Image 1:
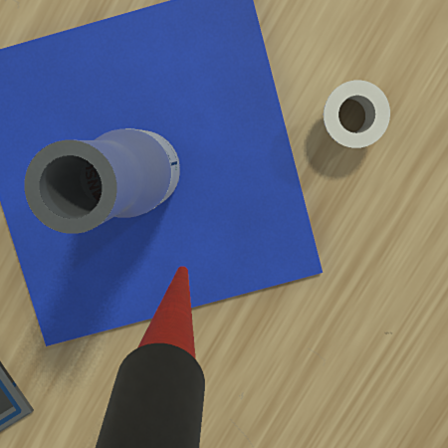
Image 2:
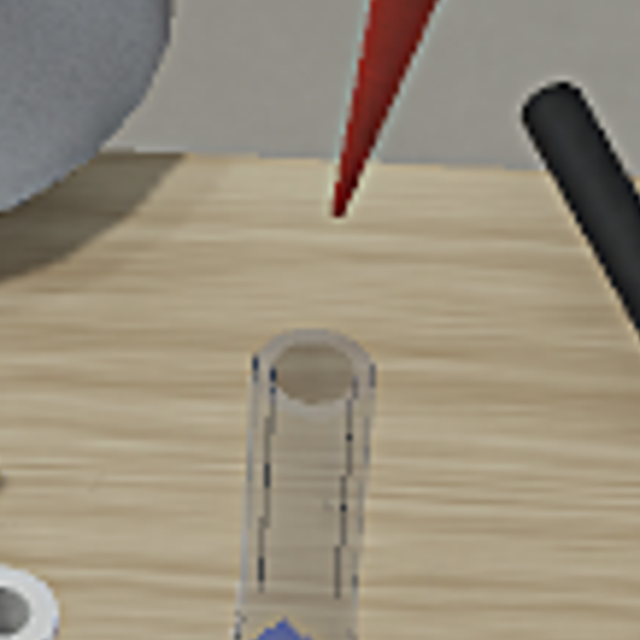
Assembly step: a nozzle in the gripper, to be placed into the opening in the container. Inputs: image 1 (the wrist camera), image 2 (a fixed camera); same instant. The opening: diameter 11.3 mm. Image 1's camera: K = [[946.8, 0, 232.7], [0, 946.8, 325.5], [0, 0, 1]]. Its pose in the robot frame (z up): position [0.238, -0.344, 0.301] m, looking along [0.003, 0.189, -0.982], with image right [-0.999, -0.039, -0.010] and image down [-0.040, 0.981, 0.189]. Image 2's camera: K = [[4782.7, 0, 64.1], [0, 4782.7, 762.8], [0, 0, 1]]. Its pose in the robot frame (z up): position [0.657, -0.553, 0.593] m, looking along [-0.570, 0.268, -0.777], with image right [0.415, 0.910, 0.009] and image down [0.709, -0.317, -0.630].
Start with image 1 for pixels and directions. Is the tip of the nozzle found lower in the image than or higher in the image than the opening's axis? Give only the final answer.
lower
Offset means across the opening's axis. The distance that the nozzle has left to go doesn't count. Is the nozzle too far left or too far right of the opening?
right
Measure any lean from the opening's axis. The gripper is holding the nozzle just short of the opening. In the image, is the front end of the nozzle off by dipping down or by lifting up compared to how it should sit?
up
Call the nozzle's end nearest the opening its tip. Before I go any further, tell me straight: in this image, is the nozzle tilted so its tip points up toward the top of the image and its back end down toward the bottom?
Yes
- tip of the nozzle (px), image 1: x=182, y=271
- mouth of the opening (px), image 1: x=70, y=187
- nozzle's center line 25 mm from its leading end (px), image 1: x=171, y=326
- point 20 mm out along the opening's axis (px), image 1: x=48, y=192
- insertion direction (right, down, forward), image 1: [0.01, -0.19, 0.98]
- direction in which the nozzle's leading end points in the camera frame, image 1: [0.02, -0.39, 0.92]
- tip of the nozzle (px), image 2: x=337, y=212
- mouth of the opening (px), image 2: x=313, y=373
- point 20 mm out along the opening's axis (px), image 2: x=321, y=266
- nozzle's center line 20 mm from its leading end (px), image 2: x=373, y=98
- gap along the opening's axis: 6 mm
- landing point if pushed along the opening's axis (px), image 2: x=335, y=242
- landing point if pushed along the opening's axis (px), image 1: x=184, y=267
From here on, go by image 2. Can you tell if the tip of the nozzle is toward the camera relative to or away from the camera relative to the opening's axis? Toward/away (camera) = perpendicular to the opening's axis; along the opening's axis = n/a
away
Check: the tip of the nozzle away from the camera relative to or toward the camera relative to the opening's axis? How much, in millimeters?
away, 25 mm
